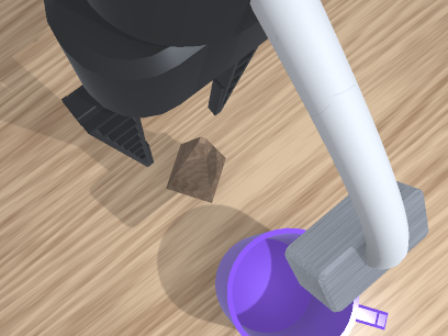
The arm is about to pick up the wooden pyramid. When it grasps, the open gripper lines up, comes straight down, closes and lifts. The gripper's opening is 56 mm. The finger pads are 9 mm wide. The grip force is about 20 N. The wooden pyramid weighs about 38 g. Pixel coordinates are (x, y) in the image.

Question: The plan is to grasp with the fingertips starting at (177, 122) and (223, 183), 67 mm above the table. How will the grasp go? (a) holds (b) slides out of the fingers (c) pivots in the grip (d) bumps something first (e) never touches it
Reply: a
